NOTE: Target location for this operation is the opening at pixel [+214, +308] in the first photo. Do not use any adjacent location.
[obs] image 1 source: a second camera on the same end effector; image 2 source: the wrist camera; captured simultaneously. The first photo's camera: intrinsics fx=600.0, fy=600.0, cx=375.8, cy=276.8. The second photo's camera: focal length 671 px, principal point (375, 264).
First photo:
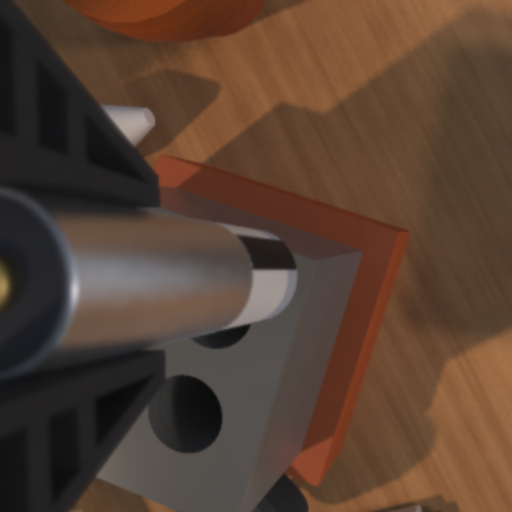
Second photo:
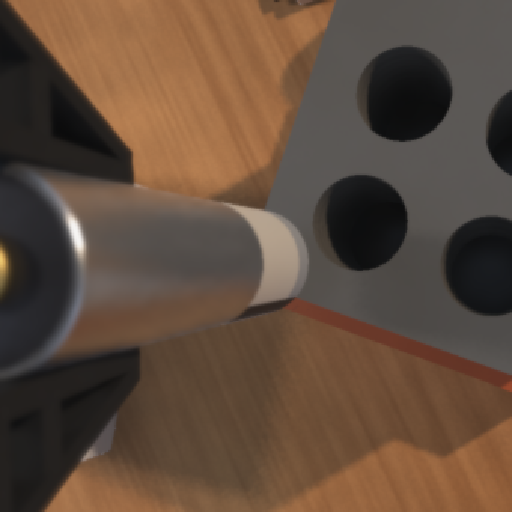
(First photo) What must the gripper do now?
Swing the gripped cell's rear end 4° down in the image, pivoting on its tip. Shift the gripped cell 4.5 mm down in the image and 16.9 mm farther from the camera. Then slide it straight in.
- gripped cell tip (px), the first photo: (253, 275)
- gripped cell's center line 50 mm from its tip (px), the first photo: (90, 280)
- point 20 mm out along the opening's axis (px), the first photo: (168, 322)
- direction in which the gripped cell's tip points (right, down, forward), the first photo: [0.18, -0.01, 0.98]
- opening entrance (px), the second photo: (359, 222)
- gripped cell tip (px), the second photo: (259, 262)
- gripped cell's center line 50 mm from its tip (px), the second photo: (89, 267)
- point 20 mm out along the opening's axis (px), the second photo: (335, 207)
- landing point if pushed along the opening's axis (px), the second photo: (282, 266)
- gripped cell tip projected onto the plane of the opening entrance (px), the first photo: (277, 270)
